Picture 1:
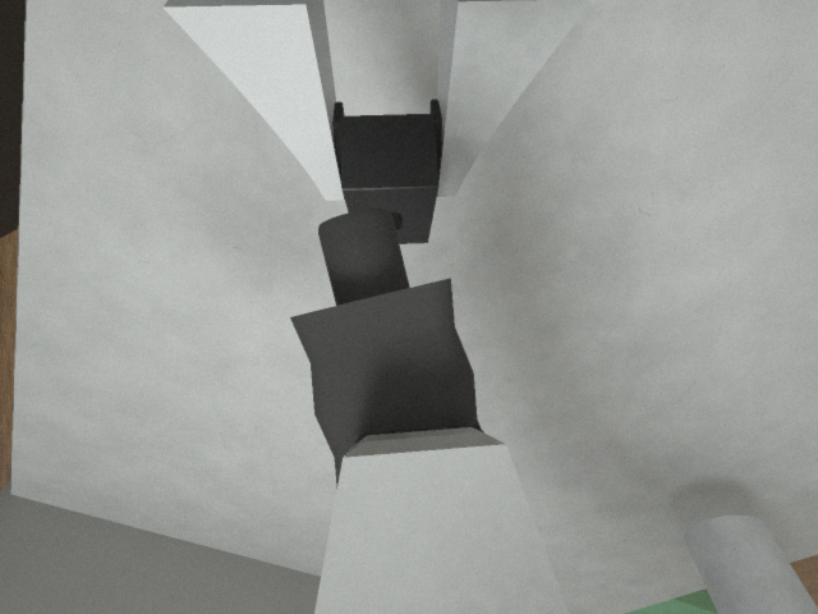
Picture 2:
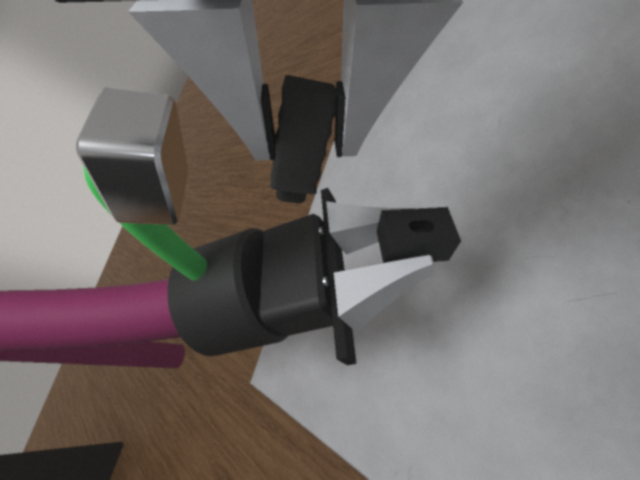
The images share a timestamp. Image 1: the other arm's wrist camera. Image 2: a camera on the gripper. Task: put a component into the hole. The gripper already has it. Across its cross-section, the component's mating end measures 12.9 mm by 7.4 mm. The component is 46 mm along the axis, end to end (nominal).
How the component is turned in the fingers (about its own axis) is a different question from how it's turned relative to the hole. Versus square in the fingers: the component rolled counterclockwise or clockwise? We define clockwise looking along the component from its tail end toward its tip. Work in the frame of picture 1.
Counterclockwise
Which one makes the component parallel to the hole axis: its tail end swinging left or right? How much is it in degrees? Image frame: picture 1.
Left, 11.7 degrees
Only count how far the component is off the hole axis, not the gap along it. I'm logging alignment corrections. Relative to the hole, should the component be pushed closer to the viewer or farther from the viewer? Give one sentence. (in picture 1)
It should be pushed farther from the viewer.
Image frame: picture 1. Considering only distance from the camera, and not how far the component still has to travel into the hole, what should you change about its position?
Move it farther from the camera
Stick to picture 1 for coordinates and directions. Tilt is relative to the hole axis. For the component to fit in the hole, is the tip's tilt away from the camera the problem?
No
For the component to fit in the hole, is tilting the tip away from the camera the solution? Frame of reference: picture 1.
Yes
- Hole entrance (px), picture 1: x=388, y=222
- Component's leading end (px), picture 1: x=356, y=224
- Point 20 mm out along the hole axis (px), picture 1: x=391, y=292
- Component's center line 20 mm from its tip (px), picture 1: x=402, y=411
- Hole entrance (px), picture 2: x=421, y=226
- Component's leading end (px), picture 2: x=290, y=197
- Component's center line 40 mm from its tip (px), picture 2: x=308, y=102
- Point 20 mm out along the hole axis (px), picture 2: x=433, y=199
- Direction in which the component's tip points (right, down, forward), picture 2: [-0.21, 0.72, 0.66]
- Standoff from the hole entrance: 29 mm
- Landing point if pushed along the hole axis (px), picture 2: x=295, y=237
